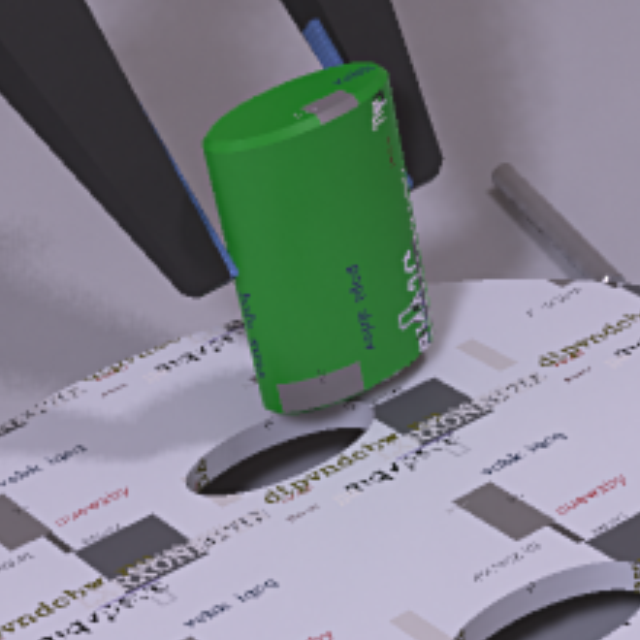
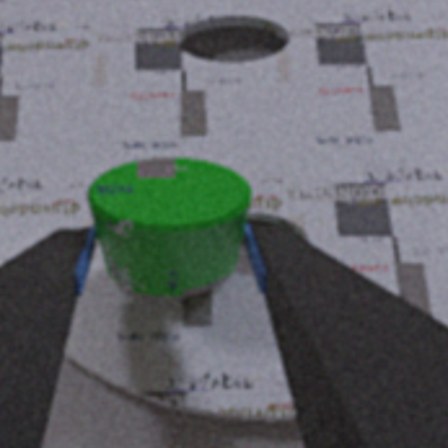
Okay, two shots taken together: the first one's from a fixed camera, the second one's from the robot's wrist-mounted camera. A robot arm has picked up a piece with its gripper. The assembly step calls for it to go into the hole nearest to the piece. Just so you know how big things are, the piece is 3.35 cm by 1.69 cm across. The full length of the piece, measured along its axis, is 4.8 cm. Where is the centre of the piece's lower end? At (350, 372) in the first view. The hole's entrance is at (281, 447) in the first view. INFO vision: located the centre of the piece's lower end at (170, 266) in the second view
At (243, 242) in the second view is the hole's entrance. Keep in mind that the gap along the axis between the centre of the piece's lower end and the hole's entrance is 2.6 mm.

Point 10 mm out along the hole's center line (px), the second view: (245, 228)
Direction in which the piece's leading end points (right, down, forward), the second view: [-0.01, 0.43, 0.90]
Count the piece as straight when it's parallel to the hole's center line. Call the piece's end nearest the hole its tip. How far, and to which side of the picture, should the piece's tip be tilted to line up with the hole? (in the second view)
3° to the right
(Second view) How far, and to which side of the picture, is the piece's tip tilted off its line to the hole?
3° to the left
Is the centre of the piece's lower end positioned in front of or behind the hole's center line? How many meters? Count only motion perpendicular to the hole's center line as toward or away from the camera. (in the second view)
In front, 0.007 m
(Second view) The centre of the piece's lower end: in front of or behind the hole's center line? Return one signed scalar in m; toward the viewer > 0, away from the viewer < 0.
+0.007
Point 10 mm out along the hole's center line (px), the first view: (271, 393)
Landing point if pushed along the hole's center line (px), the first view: (352, 385)
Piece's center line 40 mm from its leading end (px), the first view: (304, 149)
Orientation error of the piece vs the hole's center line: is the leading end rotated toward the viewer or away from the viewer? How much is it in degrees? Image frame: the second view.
Away, 1 degree
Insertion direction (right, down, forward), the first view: [0.11, 0.79, 0.60]
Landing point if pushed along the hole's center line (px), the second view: (171, 269)
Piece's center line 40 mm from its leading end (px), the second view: (170, 206)
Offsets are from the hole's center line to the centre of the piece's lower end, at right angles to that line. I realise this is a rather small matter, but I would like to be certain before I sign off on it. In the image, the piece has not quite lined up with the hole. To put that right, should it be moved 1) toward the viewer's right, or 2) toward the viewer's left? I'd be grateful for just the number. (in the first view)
2
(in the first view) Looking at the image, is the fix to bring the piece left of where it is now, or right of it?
The fix is to bring it left.
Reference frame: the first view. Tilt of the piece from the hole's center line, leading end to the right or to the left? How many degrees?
Right, 3 degrees
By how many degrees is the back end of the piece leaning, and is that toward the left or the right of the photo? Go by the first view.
3°, toward the left.
